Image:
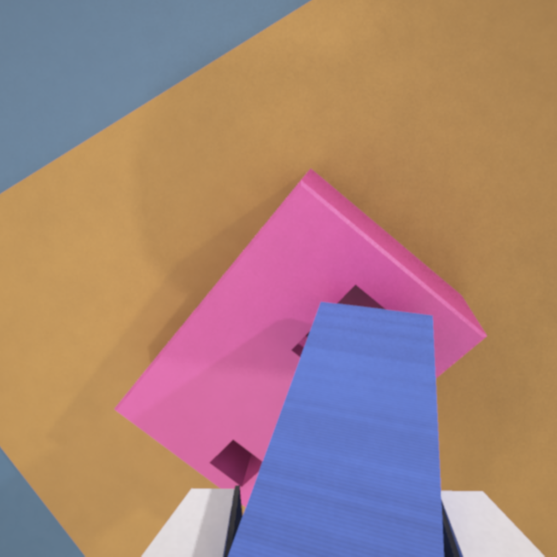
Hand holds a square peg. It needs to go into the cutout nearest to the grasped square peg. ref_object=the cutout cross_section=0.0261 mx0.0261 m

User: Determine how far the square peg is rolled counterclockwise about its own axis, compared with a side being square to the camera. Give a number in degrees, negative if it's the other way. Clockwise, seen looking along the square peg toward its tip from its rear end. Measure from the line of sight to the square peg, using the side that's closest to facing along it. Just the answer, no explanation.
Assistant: 4
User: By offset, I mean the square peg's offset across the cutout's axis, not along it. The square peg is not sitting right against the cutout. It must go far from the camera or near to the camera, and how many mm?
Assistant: Far from the camera, by 3.2 mm.
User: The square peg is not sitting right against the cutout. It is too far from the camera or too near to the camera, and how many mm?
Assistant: Too near to the camera, by 3.2 mm.
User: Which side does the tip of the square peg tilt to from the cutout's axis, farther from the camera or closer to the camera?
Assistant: Closer
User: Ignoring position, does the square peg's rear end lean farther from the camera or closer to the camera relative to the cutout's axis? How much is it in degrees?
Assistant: 9 degrees farther
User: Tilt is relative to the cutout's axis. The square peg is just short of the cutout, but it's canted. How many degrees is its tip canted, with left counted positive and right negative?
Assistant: -9°
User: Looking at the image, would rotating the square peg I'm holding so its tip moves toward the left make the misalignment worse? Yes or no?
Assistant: No
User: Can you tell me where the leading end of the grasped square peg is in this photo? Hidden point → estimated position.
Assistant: (372, 347)
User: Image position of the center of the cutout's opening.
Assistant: (359, 349)
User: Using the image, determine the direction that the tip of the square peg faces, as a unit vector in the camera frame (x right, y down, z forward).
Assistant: [0.28, -0.45, 0.85]
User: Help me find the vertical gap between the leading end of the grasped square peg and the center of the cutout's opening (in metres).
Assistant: 0.0048
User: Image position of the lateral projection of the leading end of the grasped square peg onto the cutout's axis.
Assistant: (360, 358)
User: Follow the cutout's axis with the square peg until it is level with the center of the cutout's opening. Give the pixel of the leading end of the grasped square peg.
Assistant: (371, 338)
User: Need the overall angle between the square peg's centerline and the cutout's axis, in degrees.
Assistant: 13
